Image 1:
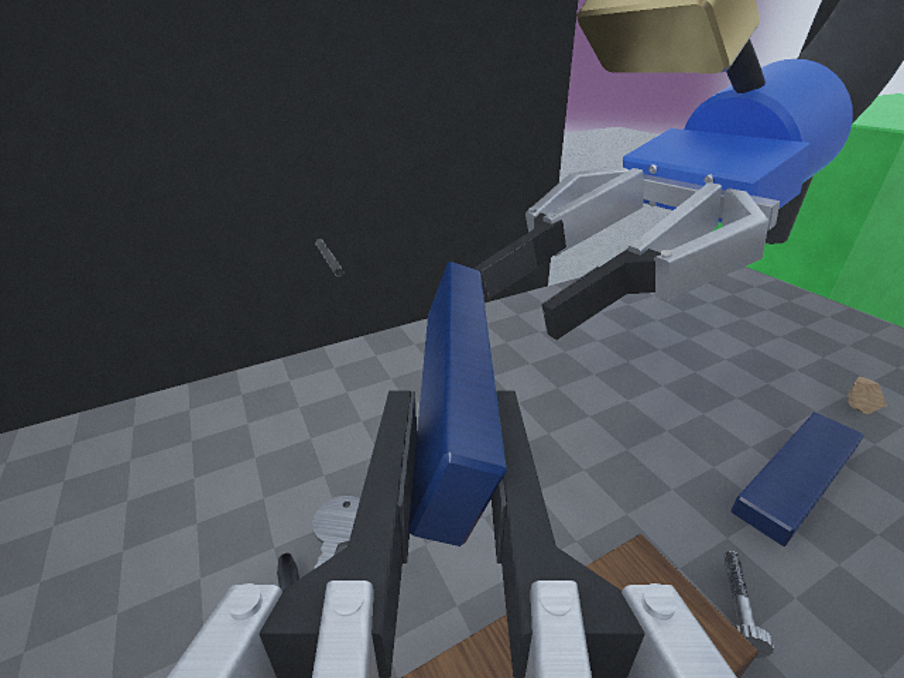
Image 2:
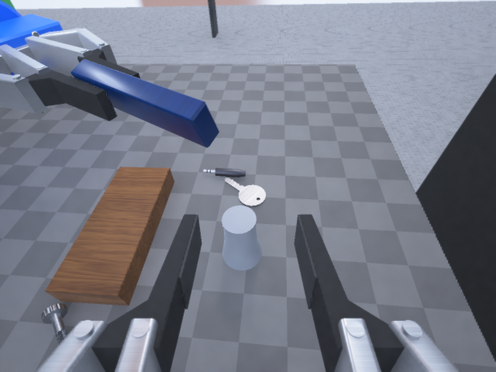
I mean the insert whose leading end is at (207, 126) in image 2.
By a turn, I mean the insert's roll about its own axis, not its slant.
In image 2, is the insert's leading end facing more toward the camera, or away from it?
toward

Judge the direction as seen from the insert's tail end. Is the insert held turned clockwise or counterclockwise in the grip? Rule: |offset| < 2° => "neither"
clockwise
